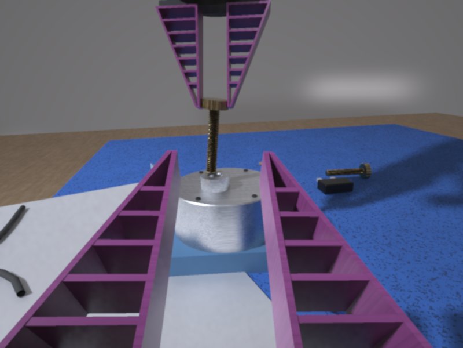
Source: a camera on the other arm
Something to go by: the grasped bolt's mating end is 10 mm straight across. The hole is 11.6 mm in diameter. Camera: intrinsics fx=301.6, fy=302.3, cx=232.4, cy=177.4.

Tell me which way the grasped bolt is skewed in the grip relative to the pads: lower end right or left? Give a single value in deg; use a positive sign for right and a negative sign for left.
-6

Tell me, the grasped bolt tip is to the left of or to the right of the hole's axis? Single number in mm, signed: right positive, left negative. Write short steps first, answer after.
Lower end at (211, 171), hole at (215, 175)
Gap along the axis ≈ 0.6 mm
Pushed straight in, it lands at (211, 172)
Its miss has a component of 3.8 px left
Scale that way ≈ 1.1 px/mm
Offset = 3.8 / 1.1 = 3.5 mm
So: -3.5
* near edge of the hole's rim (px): (215, 177)
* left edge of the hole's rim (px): (208, 175)
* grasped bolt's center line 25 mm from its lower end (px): (212, 145)
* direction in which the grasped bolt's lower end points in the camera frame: [-0.08, 0.94, 0.34]
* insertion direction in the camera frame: [0.02, 0.94, 0.33]
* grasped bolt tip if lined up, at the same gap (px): (215, 174)
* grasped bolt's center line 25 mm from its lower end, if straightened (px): (209, 144)
